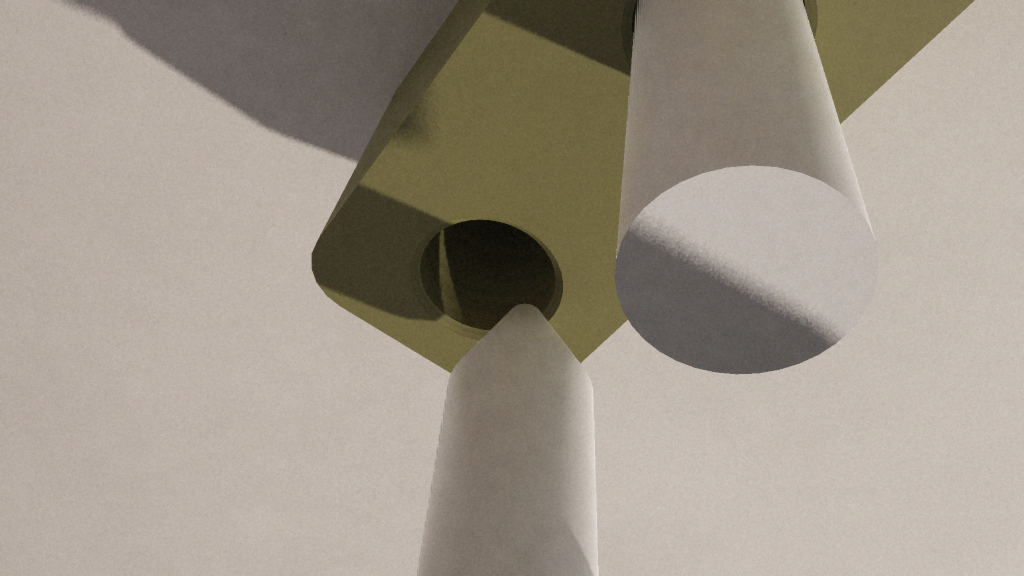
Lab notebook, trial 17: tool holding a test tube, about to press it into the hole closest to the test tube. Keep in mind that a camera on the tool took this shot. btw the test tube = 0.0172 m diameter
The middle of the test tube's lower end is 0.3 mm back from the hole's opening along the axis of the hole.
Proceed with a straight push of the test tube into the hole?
Not yet. Swing the test tube's back end 4° to the left and 3° further from the camera, pivoting on its tip. Move the test tube 6 mm to the left and 4 mm nearer to the camera. Then guide it straight in.
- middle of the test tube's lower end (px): (525, 317)
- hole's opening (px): (486, 282)
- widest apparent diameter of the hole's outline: 138 px
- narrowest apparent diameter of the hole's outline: 109 px
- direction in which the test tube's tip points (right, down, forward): [0.05, -0.58, 0.82]
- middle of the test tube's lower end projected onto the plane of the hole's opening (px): (525, 315)
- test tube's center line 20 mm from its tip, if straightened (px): (504, 426)
